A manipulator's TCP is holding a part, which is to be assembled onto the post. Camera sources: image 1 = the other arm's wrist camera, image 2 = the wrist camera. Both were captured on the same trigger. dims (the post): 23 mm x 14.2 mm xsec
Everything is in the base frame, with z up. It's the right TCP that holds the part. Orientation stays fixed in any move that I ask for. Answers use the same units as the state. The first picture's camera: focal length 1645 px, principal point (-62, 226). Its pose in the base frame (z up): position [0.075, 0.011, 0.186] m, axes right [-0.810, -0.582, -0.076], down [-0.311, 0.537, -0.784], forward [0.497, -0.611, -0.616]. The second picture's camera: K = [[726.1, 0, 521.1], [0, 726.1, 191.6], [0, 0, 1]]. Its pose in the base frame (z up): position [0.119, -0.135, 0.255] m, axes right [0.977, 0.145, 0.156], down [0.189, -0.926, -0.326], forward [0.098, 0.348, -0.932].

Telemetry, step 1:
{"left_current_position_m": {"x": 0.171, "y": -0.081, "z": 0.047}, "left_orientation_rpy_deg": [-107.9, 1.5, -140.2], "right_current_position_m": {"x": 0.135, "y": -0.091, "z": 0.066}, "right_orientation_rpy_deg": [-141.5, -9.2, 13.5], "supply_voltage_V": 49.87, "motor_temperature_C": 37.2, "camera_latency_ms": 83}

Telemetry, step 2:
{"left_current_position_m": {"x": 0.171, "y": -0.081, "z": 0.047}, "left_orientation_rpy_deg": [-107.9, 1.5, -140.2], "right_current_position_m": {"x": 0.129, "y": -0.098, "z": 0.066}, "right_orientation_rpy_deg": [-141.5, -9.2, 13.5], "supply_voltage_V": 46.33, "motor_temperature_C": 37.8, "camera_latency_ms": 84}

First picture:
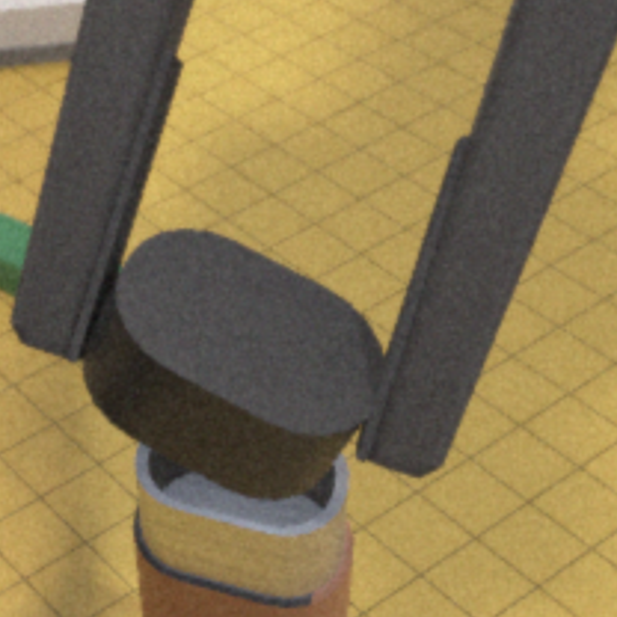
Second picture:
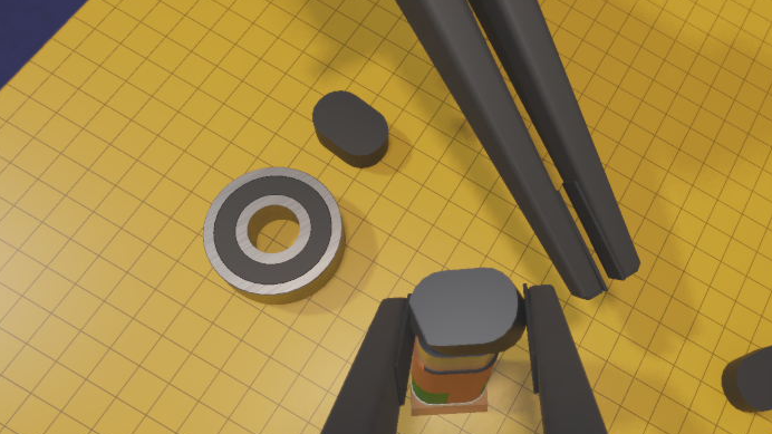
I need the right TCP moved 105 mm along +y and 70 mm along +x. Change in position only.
{"x": 0.070, "y": 0.105, "z": 0.000}
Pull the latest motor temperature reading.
37.8 C
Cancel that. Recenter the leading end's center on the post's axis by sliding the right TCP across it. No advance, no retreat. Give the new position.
{"x": 0.126, "y": -0.098, "z": 0.066}
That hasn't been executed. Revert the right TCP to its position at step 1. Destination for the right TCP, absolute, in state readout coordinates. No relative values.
{"x": 0.135, "y": -0.091, "z": 0.066}
